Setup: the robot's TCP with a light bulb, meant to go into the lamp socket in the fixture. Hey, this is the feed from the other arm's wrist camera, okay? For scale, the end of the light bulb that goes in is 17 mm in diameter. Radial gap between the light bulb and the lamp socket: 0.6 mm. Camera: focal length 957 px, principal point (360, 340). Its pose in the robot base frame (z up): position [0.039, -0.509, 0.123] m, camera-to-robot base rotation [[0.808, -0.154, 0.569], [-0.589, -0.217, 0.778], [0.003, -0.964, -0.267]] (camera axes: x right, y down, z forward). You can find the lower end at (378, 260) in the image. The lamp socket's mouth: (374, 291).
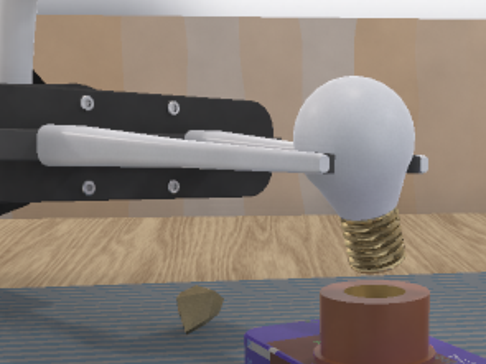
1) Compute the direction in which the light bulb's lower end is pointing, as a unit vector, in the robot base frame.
[0.31, 0.11, -0.95]
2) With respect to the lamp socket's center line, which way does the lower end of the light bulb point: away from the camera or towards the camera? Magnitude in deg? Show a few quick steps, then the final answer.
If it were straight, the light bulb would be seen about 79° from end-on
It's seen about 64° from end-on
Its top leans 79 - 64 = 15° towards the camera, so its lower end points away from the camera
Final answer: 15° away
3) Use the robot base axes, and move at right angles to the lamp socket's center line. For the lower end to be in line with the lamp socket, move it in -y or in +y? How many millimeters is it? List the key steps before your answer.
Move right ≈ -0.8 mm, along [0.80, -0.60, 0.00]
Move away from the camera ≈ 0.9 mm, along [0.60, 0.80, 0.00]
y: -0.8 × -0.6 + 0.9 × 0.8 = 1.2 mm
Final answer: 1.2 mm +y
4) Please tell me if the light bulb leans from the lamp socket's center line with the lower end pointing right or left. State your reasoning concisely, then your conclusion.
Lower end at (378, 260)
50 mm back along its center line: (344, 91)
If it were straight, that would be at (379, 80)
The difference has a component of 33.9 px left
At about 3.75 px/mm, that's 33.9 / 3.75 = 9.0 mm
Its top leans asin(9.0 / 50) = 10° that way, so its lower end points right
Final answer: right
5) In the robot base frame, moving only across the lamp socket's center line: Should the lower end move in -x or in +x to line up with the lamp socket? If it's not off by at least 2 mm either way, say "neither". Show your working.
Move right ≈ -0.8 mm, along [0.80, -0.60, 0.00]
Move away from the camera ≈ 0.9 mm, along [0.60, 0.80, 0.00]
x: -0.8 × 0.8 + 0.9 × 0.6 = -0.1 mm
Final answer: neither
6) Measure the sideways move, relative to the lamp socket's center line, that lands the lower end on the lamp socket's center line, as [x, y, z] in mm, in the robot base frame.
[-0.1, 1.2, 0.0]
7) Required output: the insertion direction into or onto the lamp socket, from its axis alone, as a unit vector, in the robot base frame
[0.00, 0.00, -1.00]
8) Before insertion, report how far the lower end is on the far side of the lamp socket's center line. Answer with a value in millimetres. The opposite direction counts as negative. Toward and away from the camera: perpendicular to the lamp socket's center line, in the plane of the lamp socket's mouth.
-0.9
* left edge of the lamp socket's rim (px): (343, 290)
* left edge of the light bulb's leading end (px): (351, 265)
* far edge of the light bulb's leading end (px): (376, 249)
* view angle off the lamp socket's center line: 78°
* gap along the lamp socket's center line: 9.1 mm
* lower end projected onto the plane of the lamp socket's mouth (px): (377, 291)
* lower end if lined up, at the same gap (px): (375, 260)
